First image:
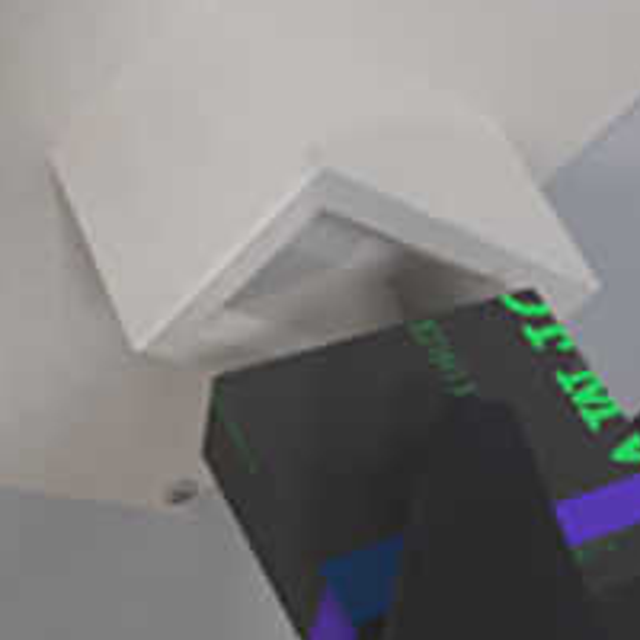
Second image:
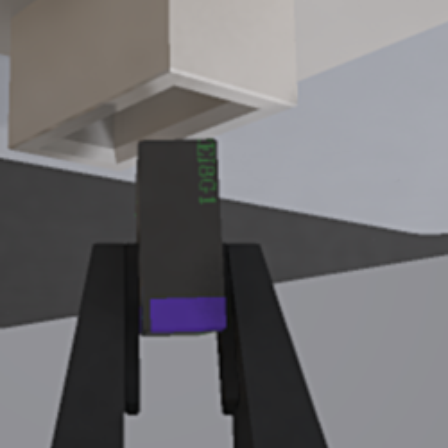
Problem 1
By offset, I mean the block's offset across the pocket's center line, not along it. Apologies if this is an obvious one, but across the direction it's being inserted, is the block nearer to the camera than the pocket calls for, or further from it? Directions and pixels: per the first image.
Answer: nearer
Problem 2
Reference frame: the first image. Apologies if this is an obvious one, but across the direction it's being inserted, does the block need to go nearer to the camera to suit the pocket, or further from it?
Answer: further
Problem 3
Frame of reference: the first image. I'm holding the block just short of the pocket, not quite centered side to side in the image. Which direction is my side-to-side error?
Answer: Leftward.
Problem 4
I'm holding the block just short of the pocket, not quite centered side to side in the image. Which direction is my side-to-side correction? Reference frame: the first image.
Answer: Rightward.
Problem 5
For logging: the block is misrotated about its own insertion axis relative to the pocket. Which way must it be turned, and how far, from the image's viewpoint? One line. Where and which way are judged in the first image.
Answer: clockwise 36 degrees
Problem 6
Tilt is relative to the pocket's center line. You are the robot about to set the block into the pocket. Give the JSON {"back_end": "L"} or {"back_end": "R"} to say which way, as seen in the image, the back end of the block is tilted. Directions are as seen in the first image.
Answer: {"back_end": "R"}
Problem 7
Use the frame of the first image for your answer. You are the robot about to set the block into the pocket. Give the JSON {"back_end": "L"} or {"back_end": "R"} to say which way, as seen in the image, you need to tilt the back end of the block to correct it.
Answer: {"back_end": "L"}
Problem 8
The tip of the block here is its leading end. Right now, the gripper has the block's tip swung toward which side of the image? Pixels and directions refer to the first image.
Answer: Left
